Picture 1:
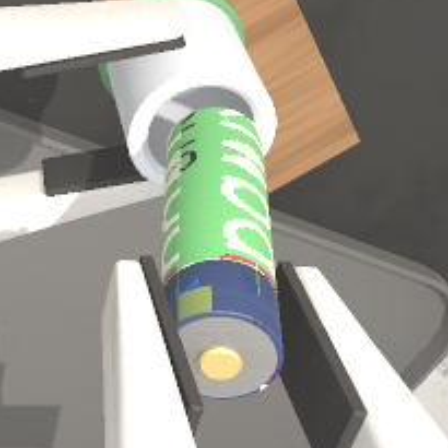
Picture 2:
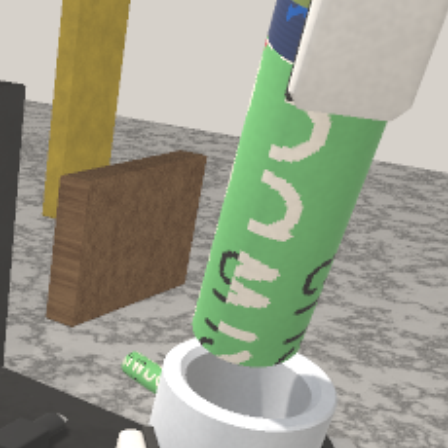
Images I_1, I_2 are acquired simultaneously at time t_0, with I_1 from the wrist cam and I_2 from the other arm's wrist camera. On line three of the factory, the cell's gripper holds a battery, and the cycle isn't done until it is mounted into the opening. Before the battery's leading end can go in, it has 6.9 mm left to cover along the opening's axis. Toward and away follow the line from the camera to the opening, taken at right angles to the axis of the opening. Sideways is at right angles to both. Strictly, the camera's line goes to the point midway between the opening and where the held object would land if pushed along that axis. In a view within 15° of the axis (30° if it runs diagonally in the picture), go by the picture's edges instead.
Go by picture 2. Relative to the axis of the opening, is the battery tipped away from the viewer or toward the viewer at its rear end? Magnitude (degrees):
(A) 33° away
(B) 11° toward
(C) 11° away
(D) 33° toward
B
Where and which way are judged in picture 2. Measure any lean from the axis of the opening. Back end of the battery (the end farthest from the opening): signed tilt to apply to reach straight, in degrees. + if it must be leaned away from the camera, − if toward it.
11°
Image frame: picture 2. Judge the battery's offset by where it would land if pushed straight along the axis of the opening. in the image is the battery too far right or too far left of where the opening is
too far left
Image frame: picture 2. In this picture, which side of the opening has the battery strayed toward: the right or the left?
It has strayed toward the left.
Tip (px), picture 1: (213, 146)
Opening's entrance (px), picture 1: (201, 135)
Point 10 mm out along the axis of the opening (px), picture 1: (214, 169)
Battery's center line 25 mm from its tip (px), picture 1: (216, 238)
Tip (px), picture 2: (245, 332)
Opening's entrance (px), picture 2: (249, 377)
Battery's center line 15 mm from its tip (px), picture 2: (275, 240)
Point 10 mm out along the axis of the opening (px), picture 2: (269, 315)
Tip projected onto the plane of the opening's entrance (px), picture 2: (233, 374)
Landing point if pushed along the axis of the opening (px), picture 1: (204, 123)
